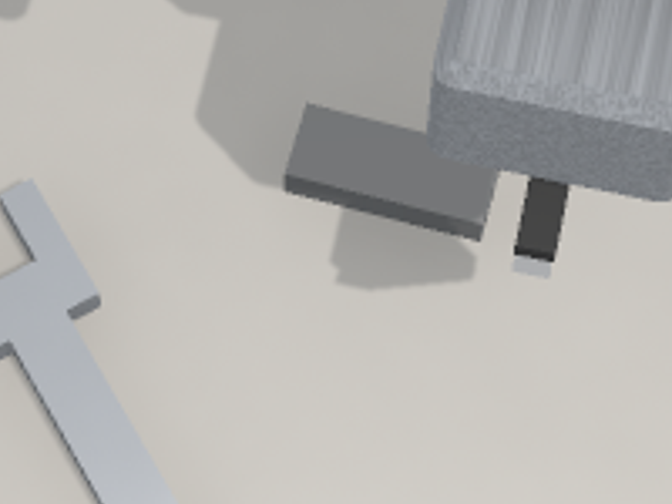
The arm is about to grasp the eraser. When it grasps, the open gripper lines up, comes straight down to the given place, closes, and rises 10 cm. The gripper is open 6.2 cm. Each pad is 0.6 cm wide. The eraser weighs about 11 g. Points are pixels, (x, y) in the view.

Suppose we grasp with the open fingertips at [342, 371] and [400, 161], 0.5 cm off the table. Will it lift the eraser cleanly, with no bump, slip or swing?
No.
